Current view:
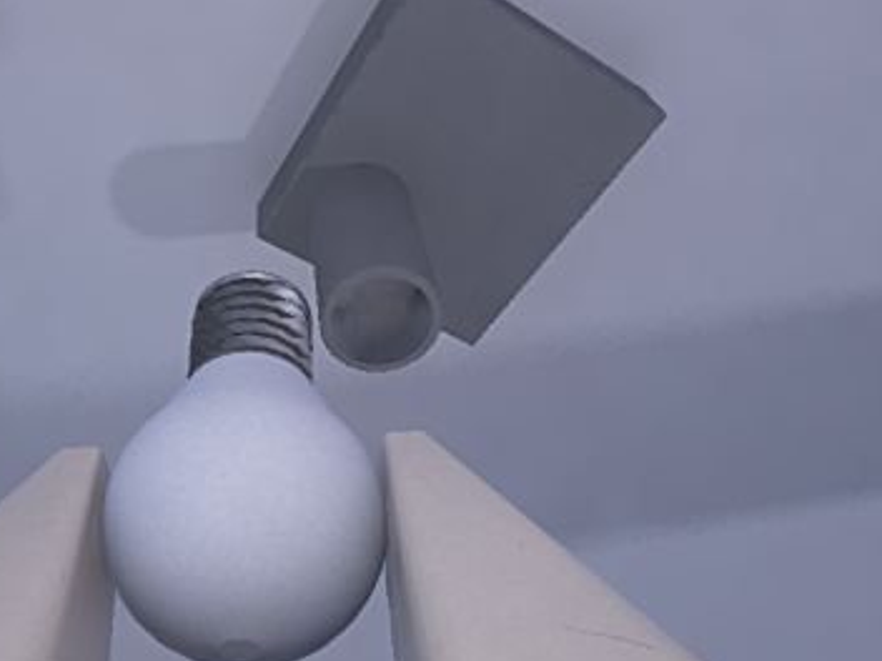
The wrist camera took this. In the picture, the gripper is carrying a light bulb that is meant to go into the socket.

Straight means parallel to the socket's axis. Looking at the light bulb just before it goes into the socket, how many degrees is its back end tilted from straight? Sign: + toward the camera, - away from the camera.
-8.5°
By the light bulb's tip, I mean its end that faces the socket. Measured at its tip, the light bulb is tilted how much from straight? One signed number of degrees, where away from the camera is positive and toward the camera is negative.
-8.5°
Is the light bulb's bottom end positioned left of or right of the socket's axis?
Left
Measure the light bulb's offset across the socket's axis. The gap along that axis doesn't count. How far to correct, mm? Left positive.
-20.0 mm
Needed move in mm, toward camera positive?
-22.1 mm
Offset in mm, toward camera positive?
22.1 mm
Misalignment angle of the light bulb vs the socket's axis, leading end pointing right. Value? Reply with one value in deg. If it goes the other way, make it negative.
+2.3
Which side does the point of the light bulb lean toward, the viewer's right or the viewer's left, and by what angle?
The viewer's right, 2.3°
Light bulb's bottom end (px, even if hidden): (252, 314)
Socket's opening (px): (381, 322)
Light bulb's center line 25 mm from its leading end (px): (247, 447)
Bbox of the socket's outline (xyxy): [330, 277, 433, 364]
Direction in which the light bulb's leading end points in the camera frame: [0.03, -0.74, 0.67]
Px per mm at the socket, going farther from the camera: 4.8
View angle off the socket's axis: 33.0 degrees
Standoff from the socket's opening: 28.4 mm
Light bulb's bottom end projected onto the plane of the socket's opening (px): (253, 223)
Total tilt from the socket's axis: 8.8 degrees
